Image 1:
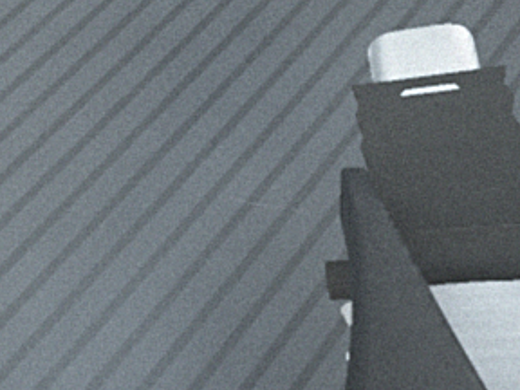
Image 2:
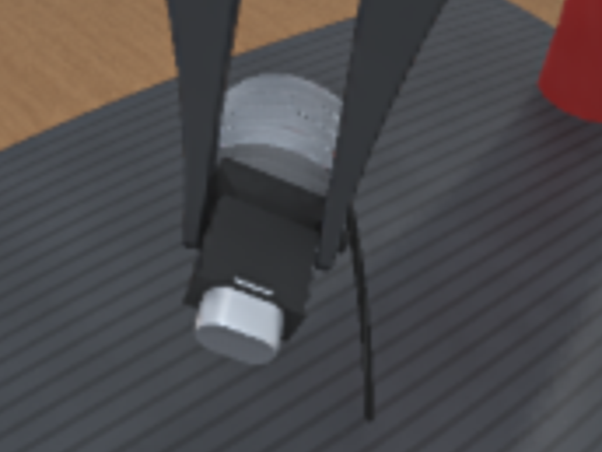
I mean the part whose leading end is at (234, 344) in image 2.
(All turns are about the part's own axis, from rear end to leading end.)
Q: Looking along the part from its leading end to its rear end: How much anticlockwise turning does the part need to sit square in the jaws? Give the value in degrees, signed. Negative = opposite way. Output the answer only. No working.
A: 18

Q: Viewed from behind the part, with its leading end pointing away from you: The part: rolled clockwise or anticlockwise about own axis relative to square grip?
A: Anticlockwise

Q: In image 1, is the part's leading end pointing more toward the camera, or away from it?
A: Away

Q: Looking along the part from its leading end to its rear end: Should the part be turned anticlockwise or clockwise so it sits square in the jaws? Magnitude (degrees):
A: Anticlockwise, 18°
